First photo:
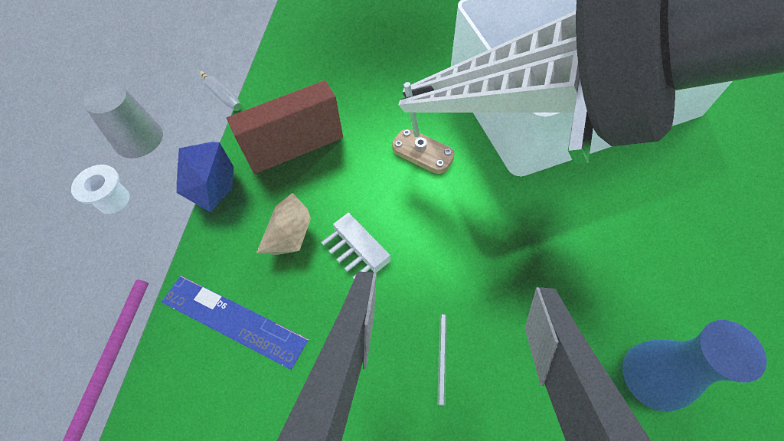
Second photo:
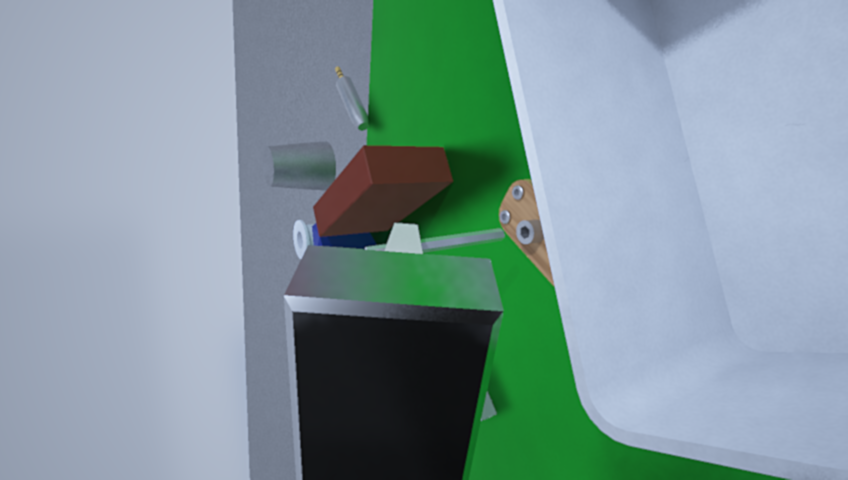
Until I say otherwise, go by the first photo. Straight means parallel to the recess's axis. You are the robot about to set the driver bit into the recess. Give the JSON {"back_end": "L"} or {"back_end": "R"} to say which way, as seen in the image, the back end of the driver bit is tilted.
{"back_end": "L"}
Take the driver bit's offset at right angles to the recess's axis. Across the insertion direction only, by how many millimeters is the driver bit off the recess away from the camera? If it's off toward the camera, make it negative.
-0.6 mm
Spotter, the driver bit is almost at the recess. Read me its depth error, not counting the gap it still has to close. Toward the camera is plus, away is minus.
+0.6 mm
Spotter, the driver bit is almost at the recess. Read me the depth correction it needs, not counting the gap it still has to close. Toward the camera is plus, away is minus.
-0.6 mm
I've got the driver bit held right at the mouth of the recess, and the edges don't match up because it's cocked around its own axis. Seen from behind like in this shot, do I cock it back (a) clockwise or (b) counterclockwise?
a
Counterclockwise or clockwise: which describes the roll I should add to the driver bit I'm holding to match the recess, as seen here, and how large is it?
Clockwise, 15°.
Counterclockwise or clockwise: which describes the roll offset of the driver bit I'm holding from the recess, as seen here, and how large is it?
Counterclockwise, 15°.
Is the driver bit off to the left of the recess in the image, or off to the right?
It's off to the left.
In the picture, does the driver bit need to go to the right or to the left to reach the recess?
It needs to go to the right.
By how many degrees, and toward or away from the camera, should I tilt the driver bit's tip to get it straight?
4 degrees, toward the camera.
